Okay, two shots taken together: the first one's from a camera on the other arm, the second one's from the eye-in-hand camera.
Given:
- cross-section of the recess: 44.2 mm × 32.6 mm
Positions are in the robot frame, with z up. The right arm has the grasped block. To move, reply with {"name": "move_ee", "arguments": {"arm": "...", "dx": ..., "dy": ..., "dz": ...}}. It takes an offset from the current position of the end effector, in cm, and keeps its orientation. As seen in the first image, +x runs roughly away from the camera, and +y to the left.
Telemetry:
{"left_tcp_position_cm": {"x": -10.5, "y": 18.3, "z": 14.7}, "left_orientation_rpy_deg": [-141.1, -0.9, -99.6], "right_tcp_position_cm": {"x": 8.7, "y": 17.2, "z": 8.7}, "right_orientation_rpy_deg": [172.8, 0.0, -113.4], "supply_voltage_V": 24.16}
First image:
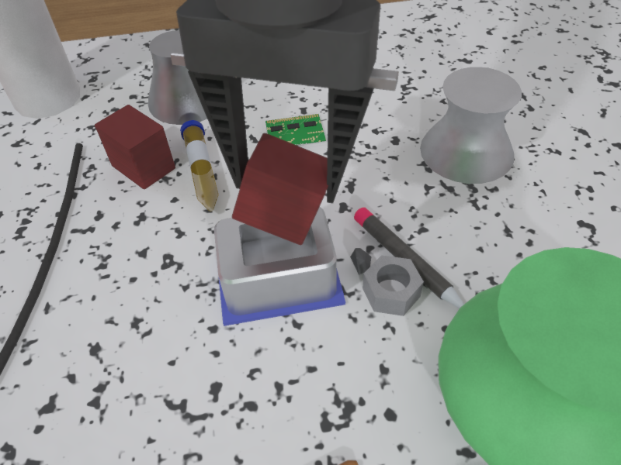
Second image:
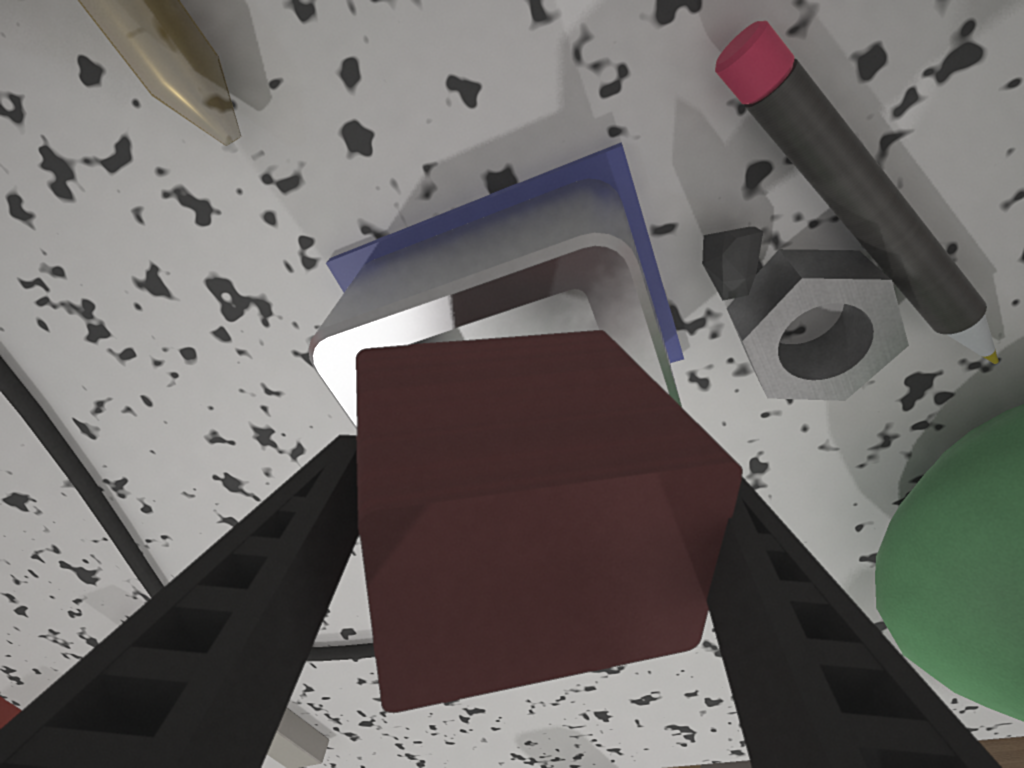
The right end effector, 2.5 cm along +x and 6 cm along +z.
{"name": "move_ee", "arguments": {"arm": "right", "dx": 2.5, "dy": 0.0, "dz": 6.0}}
